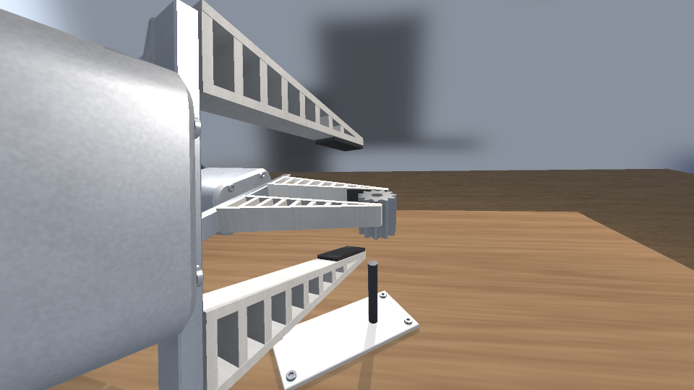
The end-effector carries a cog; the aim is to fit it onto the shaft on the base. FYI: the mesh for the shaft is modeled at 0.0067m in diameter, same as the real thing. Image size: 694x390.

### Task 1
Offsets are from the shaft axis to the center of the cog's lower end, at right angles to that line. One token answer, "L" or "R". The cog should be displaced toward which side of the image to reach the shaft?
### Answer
L

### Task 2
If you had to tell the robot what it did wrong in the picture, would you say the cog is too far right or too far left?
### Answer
I'd say it's too far right.

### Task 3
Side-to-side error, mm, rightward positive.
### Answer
3 mm

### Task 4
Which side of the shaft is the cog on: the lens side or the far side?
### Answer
the lens side

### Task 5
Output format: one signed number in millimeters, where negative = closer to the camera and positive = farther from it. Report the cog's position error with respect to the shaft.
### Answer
-8
